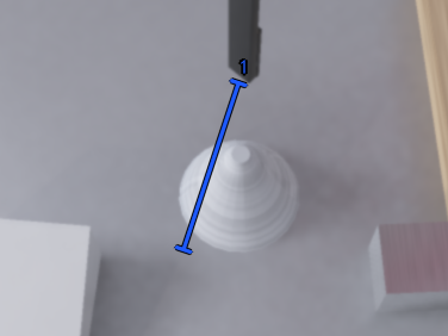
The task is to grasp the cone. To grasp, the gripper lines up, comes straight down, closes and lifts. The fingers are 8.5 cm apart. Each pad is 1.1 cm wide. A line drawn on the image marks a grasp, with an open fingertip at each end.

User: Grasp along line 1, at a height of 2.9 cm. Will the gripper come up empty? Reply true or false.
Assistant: true
